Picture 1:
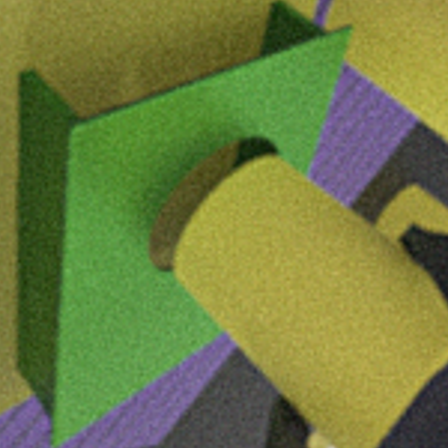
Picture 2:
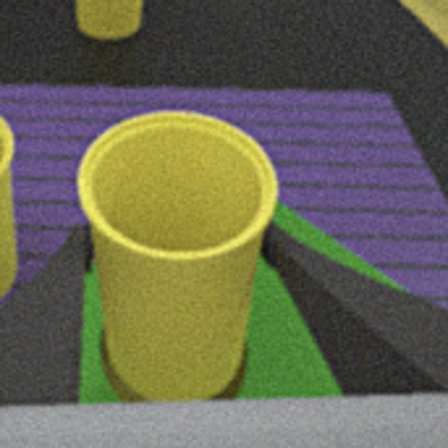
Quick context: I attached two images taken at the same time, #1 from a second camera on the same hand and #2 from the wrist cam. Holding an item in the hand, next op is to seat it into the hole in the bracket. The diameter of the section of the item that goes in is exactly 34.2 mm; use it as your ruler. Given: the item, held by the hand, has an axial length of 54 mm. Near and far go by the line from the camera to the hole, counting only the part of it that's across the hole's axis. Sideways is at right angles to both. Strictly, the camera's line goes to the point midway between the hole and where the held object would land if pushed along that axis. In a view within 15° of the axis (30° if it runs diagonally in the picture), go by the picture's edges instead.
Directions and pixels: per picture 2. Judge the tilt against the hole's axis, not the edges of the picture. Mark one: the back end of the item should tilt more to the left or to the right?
right
